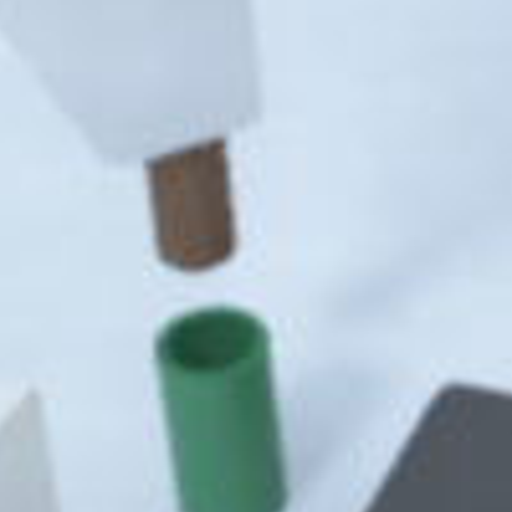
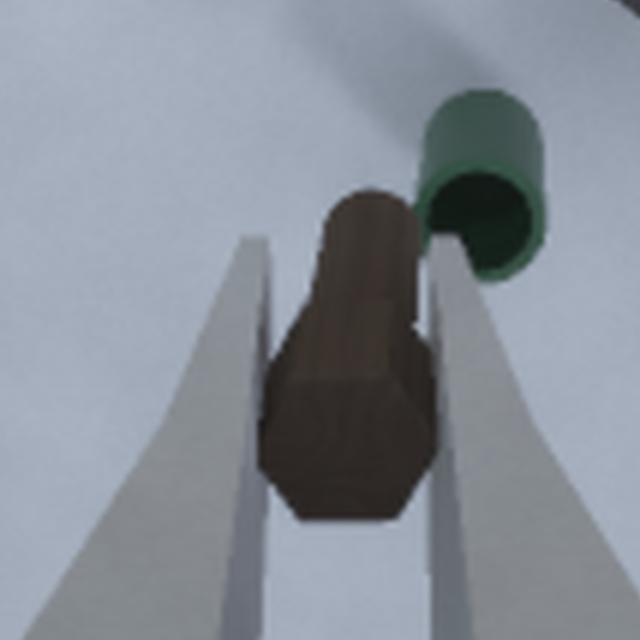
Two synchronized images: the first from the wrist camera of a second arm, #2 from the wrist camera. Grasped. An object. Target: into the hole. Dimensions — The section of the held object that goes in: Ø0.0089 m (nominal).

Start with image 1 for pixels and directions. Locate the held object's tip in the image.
[197, 251]
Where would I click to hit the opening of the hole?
[211, 342]
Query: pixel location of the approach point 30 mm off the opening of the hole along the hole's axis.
[179, 112]
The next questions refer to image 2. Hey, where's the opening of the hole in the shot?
[479, 222]
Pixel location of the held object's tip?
[372, 233]
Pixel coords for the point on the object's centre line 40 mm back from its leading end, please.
[346, 427]
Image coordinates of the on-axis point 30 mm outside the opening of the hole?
[471, 354]
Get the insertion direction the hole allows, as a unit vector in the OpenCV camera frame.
[0.13, -0.26, 0.96]
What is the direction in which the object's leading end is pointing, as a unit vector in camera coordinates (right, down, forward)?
[0.10, -0.24, 0.96]
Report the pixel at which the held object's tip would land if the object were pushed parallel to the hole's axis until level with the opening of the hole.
[376, 214]
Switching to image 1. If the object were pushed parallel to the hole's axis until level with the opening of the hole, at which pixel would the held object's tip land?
[202, 288]
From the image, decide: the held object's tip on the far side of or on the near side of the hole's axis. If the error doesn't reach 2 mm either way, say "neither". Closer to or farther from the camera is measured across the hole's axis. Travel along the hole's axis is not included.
far side
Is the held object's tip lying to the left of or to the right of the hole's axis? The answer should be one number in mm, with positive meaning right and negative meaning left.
-0.2
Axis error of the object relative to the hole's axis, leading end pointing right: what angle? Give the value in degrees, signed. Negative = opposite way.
-1
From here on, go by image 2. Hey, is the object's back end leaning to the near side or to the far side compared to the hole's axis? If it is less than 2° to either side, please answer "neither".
neither
